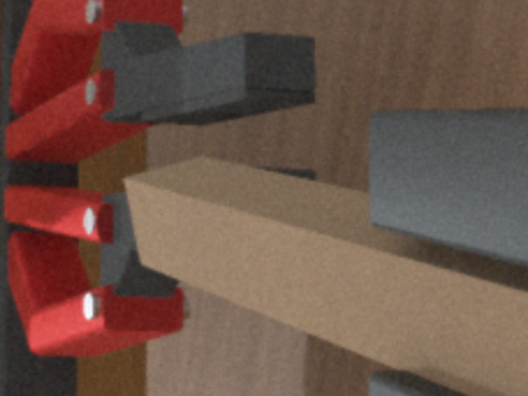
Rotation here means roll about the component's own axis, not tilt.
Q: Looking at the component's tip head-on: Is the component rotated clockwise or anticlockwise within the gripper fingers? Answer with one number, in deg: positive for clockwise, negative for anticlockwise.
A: +12.4
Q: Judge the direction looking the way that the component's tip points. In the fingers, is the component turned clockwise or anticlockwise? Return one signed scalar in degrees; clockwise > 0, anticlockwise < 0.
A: -12.4
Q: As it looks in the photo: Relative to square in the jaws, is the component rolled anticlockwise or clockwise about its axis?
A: Anticlockwise
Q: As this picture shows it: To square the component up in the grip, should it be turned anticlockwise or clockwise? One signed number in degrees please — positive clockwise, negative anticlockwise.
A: +12.4
